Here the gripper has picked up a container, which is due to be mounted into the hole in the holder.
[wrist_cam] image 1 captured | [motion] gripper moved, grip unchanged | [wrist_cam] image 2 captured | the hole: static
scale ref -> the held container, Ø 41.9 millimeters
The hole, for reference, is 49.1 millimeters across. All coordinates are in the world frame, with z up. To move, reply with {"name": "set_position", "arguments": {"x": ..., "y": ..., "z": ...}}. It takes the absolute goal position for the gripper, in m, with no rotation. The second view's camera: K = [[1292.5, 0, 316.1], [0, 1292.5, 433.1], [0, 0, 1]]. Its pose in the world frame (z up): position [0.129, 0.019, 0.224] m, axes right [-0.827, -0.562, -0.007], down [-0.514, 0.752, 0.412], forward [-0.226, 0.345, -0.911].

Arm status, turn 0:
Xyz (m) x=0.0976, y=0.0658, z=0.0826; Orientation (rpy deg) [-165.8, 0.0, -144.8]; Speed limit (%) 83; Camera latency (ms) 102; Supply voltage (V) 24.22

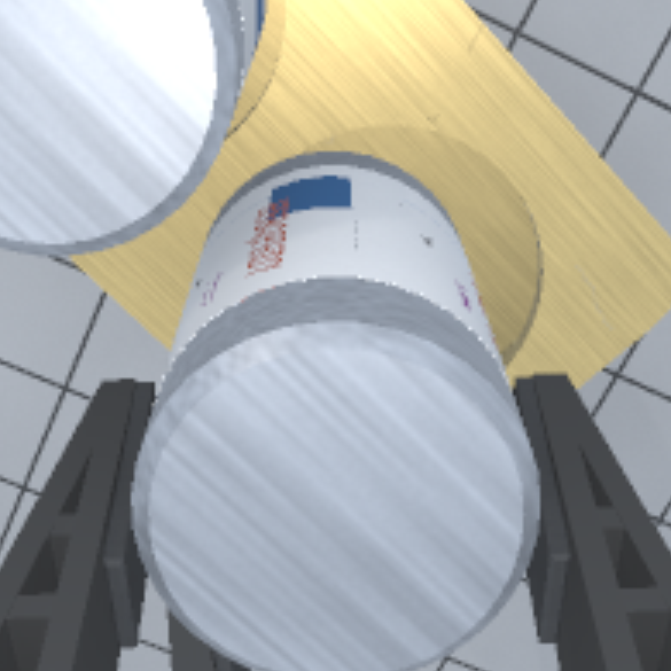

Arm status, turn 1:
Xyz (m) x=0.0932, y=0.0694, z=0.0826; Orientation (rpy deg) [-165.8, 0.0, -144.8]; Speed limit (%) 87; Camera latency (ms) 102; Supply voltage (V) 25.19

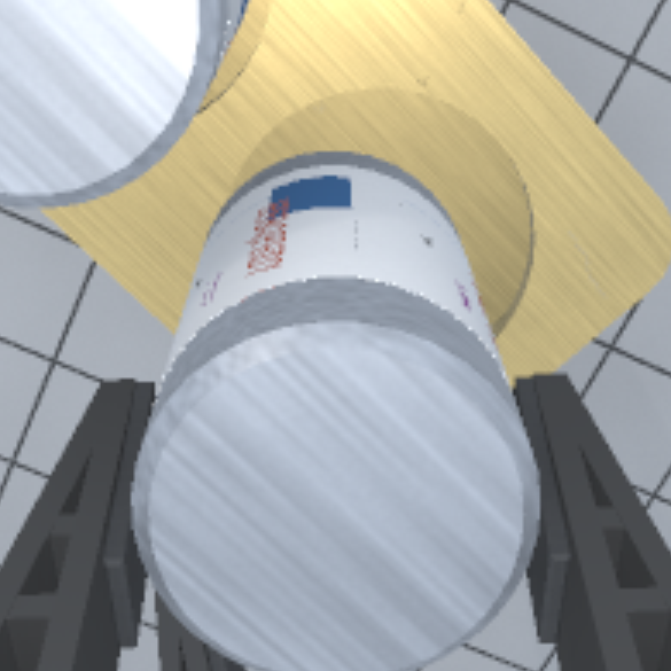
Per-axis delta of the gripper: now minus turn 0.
x=-0.0044, y=0.0036, z=0.0000
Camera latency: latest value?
102 ms
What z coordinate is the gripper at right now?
0.0826
